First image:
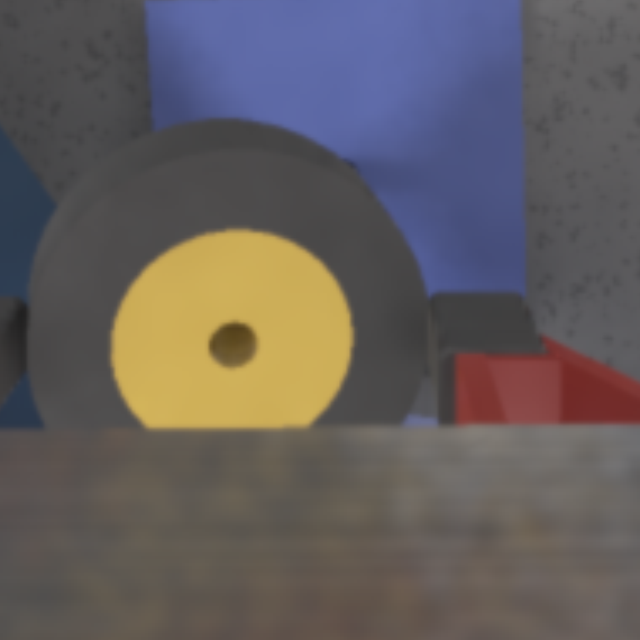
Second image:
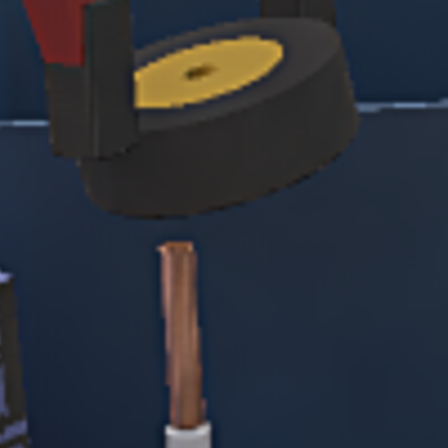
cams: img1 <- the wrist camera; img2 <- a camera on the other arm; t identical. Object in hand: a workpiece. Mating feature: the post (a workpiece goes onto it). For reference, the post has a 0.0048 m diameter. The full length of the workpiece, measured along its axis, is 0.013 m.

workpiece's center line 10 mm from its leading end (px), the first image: [229, 332]
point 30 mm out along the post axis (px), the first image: [328, 353]
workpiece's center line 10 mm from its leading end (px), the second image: [205, 94]
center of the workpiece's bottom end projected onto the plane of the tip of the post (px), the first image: [226, 276]
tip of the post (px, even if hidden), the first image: [333, 278]
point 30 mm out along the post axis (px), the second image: [163, 37]
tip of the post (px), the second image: [176, 244]
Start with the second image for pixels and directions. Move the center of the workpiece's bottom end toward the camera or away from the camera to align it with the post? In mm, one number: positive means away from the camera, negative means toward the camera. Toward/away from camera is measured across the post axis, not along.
-10
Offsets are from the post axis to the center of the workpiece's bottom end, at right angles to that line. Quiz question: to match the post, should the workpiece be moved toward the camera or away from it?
Toward it
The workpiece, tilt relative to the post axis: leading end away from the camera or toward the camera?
away
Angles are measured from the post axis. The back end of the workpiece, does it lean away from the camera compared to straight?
No
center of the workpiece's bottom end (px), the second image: [223, 157]
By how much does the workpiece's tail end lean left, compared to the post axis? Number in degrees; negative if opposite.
12
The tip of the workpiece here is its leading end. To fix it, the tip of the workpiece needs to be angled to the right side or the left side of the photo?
It needs to be angled to the left side.
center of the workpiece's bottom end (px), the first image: [219, 298]
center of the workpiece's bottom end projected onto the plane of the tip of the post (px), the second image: [226, 221]
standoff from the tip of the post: 10 mm
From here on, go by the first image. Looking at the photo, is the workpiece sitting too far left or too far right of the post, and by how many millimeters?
Too far left, 12 mm
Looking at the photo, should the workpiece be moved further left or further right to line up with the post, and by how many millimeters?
Further right, 12 mm
